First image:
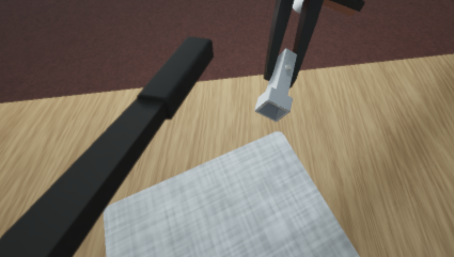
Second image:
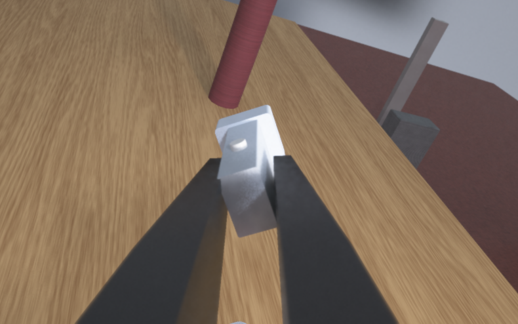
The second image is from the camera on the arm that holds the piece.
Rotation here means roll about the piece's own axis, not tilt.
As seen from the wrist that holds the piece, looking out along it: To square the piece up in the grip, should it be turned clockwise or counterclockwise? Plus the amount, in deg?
15.1° clockwise
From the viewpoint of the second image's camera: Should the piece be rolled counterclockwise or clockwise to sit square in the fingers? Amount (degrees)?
15.1° clockwise
